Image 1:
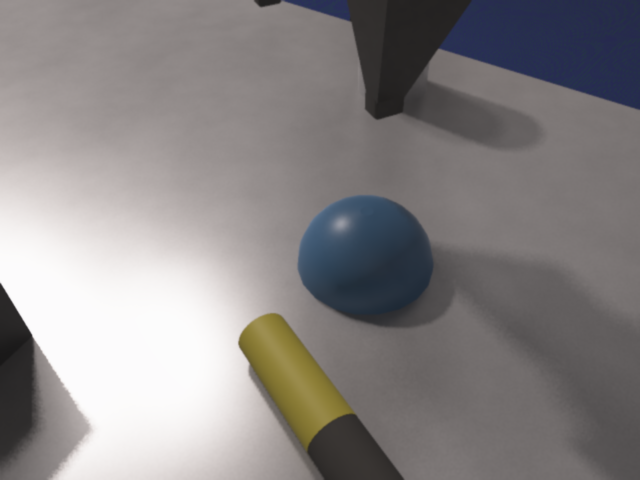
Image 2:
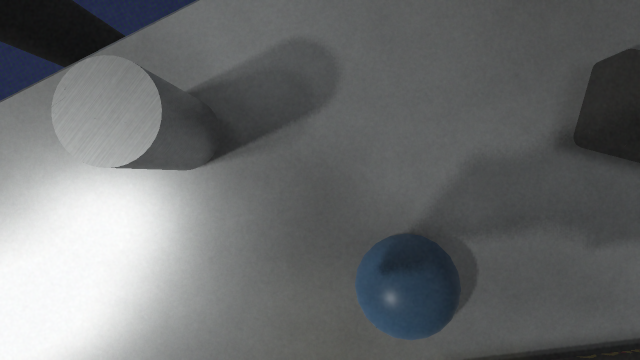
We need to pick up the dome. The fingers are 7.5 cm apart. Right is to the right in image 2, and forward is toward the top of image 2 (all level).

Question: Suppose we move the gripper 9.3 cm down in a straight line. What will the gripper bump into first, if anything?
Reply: The dome
